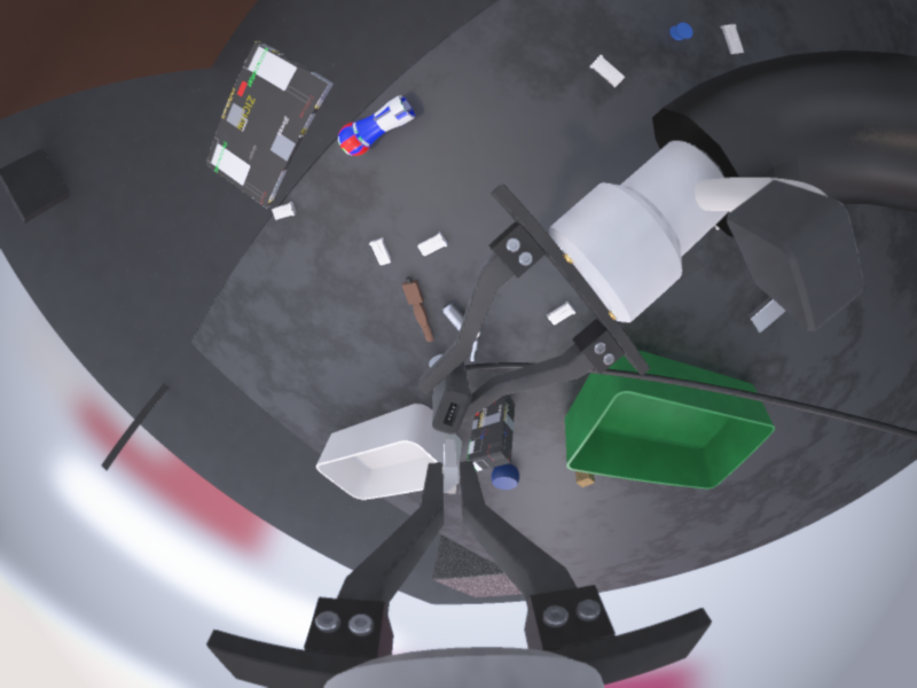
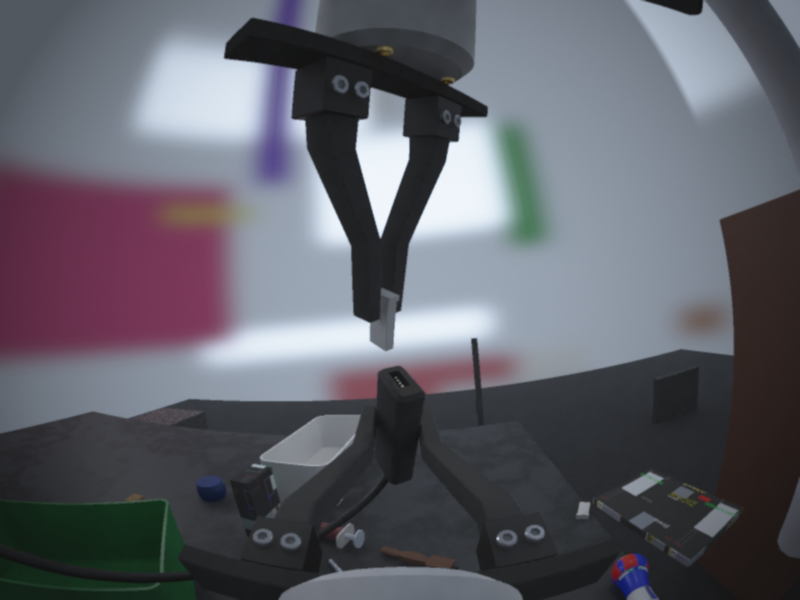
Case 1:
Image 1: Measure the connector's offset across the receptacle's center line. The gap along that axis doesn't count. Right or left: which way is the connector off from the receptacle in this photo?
It's off to the left.
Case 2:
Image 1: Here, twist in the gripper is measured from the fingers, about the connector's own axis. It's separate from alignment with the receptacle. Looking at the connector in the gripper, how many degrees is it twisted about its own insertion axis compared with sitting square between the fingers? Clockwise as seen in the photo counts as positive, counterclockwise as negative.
6°
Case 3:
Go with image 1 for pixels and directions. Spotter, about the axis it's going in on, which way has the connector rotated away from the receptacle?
Counterclockwise
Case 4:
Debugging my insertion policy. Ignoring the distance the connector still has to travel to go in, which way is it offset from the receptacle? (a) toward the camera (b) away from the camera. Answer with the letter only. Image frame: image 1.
b
